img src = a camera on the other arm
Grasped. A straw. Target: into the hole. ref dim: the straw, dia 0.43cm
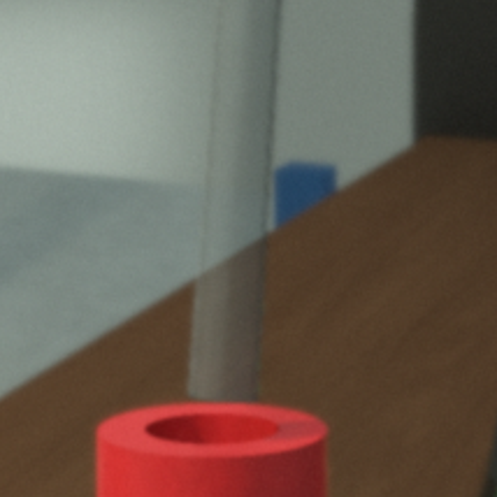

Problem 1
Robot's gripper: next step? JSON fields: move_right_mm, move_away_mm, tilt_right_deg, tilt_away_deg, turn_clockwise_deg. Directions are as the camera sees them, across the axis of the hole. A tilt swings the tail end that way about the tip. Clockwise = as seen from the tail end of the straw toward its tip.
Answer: {"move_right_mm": -0.7, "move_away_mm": 2.4, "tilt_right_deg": -5, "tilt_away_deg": -4, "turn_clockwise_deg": 0}
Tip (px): (223, 397)
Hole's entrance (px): (212, 428)
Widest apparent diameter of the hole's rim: 135 px
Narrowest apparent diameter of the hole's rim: 31 px
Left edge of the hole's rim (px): (144, 428)
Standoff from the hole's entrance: 2.3 mm
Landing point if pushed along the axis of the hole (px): (223, 437)
